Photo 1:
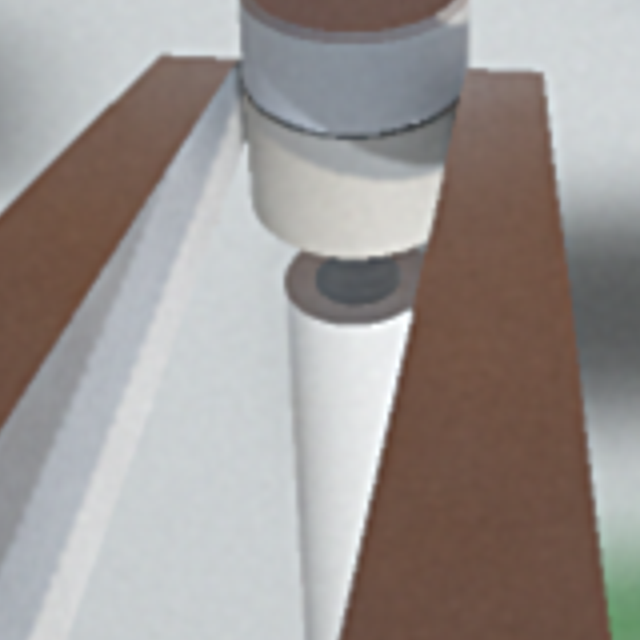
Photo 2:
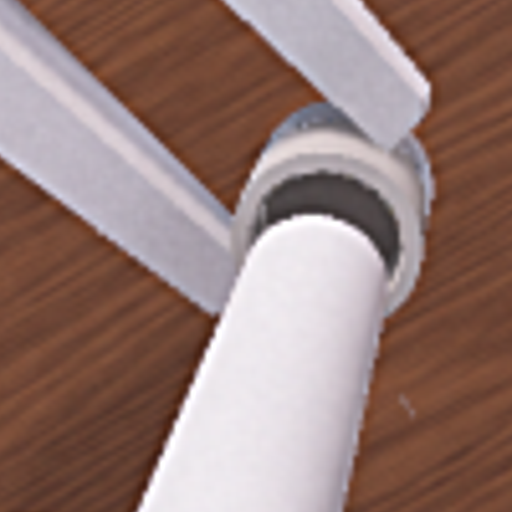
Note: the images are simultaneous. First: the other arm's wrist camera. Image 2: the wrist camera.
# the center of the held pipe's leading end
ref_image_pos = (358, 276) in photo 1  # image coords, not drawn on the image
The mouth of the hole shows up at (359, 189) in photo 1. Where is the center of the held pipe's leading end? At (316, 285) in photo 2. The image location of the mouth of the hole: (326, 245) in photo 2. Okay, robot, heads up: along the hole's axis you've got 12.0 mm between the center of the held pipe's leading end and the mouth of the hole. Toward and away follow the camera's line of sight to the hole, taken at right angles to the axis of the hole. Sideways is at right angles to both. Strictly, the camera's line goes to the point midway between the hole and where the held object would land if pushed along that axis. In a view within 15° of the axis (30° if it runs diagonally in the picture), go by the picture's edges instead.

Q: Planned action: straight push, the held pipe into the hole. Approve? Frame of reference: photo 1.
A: Yes. It's lined up and straight, so slide it straight in.
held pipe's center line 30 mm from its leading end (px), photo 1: (363, 474)
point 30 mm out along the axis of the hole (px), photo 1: (364, 402)
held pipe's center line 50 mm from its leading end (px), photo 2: (254, 480)
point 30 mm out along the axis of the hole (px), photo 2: (297, 340)
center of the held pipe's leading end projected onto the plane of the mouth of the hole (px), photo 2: (326, 250)
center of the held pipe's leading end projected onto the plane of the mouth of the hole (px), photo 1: (356, 186)
